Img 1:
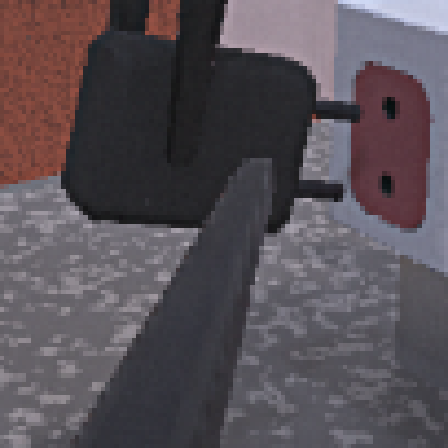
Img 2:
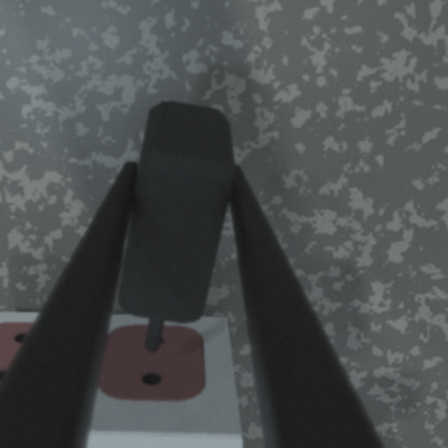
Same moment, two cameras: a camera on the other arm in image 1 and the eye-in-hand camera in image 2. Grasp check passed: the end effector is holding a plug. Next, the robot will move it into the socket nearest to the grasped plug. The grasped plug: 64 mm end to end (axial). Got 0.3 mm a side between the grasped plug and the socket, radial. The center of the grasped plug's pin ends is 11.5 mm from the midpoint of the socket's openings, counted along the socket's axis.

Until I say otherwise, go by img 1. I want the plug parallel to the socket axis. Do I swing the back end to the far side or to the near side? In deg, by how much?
Near side, 4 degrees

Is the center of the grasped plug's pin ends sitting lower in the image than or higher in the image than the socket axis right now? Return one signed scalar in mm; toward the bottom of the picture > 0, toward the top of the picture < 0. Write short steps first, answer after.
Leading end at [349, 152], socket at [388, 146]
Gap along the axis ≈ 11.5 mm
Pushed straight in, it lands at [388, 146]
Its miss has a component of 0.0 px toward the top of the picture
Scale that way ≈ 4.21 px/mm
Offset = 0.0 / 4.21 = 0.0 mm
Answer: 0.0

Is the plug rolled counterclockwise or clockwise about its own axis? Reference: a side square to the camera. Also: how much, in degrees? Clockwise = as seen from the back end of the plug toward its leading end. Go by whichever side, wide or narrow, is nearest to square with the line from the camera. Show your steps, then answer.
Across its leading end, its midline runs from [338, 200] to [360, 104]
Square to the camera, that would run from [343, 202] to [355, 103]
So it's rolled about 11° clockwise
Answer: Clockwise, 11 degrees
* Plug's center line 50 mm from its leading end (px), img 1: [149, 129]
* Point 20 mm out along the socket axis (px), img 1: [319, 158]
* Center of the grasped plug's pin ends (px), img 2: [153, 323]
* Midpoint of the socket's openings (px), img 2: [153, 358]
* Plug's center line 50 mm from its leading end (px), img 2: [181, 176]
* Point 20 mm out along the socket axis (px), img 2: [154, 296]
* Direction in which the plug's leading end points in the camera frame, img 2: [-0.16, 0.91, 0.38]
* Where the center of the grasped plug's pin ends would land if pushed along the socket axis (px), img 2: [153, 358]
